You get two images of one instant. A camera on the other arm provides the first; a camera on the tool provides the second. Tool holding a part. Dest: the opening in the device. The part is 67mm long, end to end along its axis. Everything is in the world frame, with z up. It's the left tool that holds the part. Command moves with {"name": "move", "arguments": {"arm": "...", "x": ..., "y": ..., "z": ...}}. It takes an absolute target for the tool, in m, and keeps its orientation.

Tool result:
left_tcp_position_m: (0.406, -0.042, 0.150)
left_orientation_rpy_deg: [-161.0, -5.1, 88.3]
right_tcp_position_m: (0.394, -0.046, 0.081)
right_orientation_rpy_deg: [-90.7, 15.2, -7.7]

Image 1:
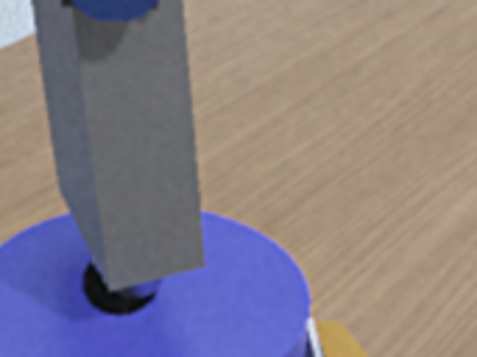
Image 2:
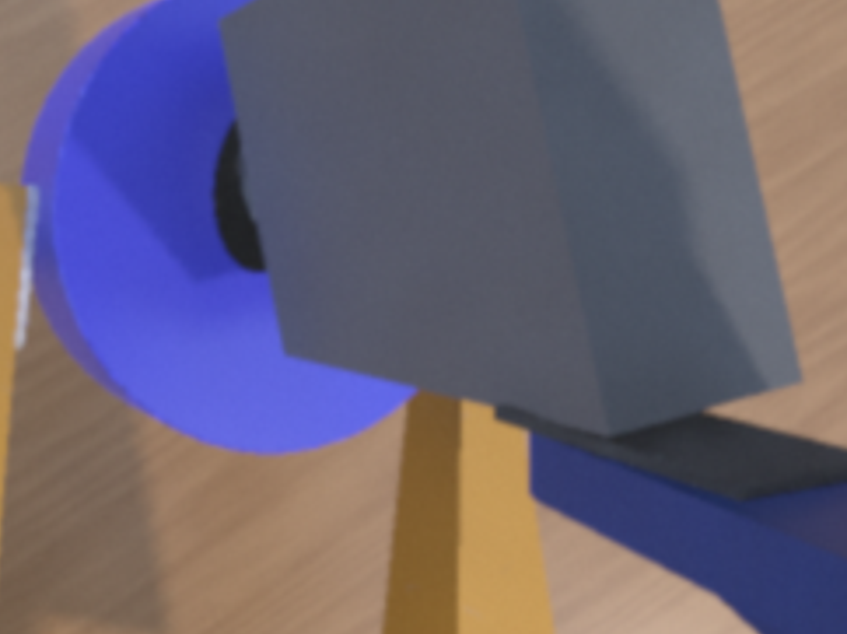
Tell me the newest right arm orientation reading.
[-90.7, 15.2, -7.7]
